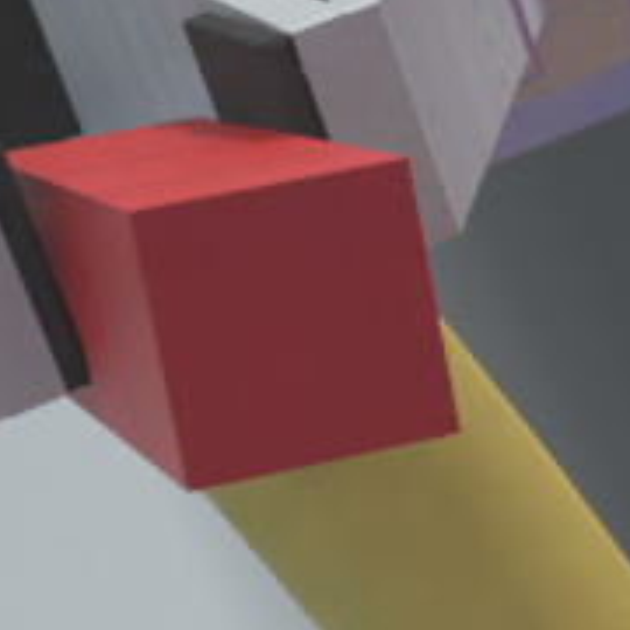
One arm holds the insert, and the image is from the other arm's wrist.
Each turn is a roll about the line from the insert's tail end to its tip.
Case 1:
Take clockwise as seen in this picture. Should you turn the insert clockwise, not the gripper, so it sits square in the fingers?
No

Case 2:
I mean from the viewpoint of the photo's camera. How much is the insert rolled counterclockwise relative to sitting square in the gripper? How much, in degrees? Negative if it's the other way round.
-10

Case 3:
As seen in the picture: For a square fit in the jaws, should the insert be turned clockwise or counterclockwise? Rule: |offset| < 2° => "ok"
Counterclockwise

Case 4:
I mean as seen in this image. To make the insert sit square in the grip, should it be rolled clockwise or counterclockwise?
Counterclockwise
